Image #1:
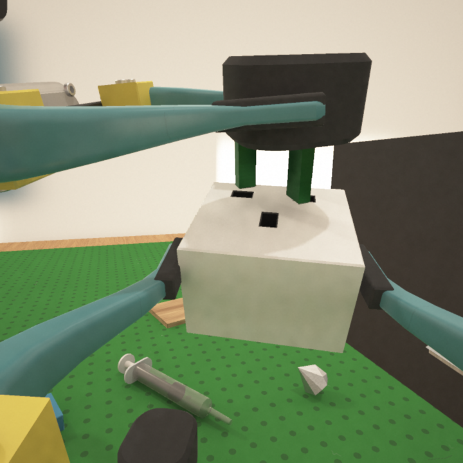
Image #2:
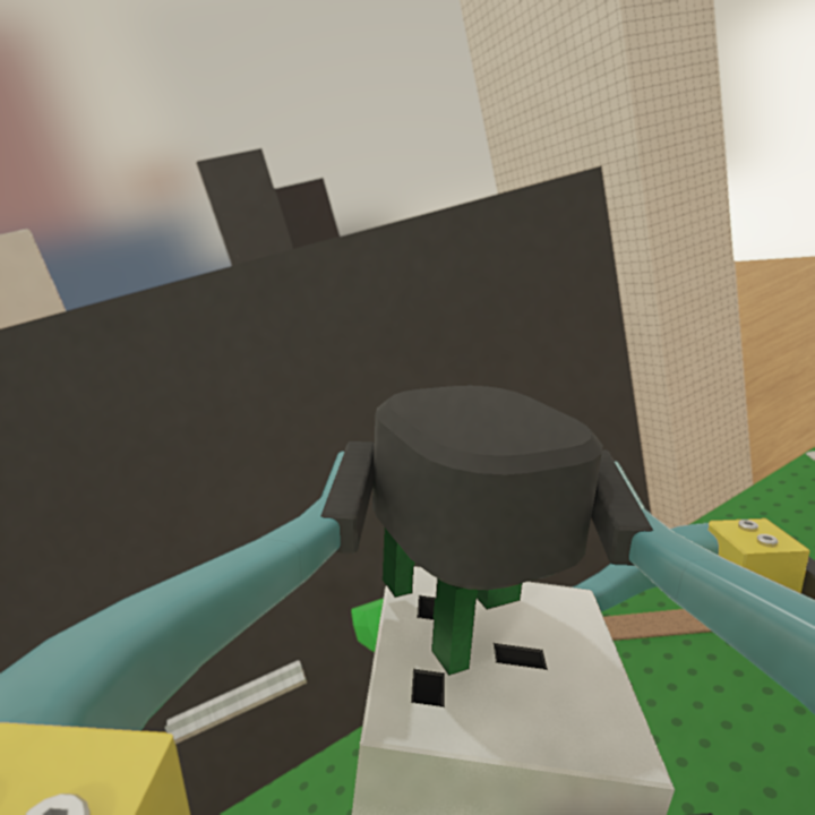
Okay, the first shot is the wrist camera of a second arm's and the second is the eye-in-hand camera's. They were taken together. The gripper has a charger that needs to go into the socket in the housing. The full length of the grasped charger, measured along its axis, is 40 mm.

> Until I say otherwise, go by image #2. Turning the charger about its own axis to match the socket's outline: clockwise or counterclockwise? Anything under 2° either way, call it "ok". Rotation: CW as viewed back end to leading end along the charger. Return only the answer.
Clockwise
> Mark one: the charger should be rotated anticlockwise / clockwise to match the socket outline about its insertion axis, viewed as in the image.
clockwise
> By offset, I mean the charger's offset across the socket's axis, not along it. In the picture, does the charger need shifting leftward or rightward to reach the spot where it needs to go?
It needs shifting rightward.
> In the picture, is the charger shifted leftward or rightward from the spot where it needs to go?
It's shifted leftward.
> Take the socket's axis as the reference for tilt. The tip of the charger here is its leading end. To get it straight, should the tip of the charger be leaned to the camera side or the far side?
Lean it 2° to the camera side.
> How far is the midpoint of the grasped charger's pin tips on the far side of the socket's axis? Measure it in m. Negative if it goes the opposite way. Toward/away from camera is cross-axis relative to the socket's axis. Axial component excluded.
0.0041
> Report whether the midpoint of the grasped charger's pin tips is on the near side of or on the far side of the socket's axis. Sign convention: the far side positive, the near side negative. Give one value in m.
0.0041
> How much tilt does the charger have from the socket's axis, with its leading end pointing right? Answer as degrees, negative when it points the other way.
3
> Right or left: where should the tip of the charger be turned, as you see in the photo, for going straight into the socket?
left
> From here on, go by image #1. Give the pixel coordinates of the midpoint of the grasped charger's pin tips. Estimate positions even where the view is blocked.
(286, 191)
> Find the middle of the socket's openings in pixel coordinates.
(270, 208)
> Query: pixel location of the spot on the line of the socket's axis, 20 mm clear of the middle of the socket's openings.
(274, 149)
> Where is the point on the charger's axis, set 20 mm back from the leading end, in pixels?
(290, 129)
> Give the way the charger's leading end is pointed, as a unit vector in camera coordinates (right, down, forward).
[0.02, 0.88, 0.48]
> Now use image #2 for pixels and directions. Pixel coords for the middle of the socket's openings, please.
(480, 650)
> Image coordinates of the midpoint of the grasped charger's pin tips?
(465, 610)
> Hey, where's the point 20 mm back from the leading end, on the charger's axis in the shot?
(473, 518)
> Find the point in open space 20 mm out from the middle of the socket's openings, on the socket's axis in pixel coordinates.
(497, 557)
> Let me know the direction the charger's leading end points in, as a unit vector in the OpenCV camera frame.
[-0.05, 0.95, 0.32]
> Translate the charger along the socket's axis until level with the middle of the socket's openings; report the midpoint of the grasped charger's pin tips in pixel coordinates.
(461, 631)
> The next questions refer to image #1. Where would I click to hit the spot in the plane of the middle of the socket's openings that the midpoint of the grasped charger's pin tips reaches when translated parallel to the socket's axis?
(285, 204)
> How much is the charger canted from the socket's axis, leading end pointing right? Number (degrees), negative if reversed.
1
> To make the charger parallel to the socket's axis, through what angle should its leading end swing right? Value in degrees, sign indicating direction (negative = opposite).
-1
